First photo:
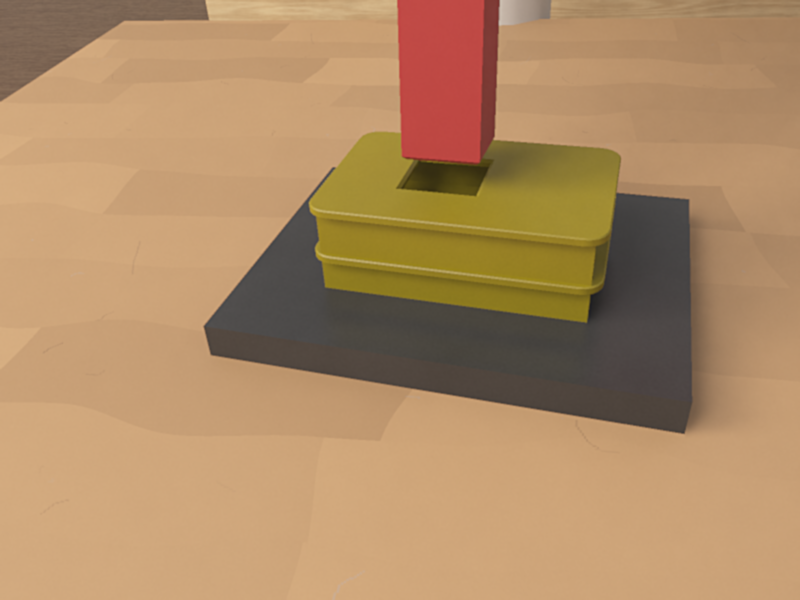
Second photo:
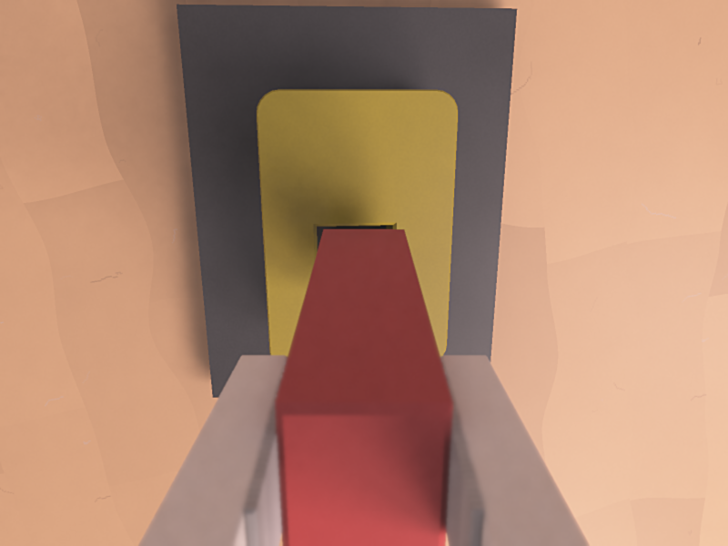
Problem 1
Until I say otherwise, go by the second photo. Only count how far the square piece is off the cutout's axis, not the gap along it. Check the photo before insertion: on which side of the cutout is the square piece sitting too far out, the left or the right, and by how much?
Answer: The right, 2.3 mm
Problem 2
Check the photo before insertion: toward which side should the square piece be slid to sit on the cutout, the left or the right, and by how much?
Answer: The left, 2.3 mm
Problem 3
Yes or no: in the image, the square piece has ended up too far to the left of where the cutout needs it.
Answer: No
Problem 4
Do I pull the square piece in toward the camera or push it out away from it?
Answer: Push it out away from the camera, 1.0 mm.
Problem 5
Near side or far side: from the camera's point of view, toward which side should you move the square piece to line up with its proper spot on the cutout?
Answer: Far side
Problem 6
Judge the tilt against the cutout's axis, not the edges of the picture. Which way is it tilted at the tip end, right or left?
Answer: right
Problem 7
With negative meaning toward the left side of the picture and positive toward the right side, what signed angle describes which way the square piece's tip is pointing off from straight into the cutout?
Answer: +5.1°
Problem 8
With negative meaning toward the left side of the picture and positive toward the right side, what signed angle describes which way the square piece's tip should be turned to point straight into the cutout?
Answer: -5.1°
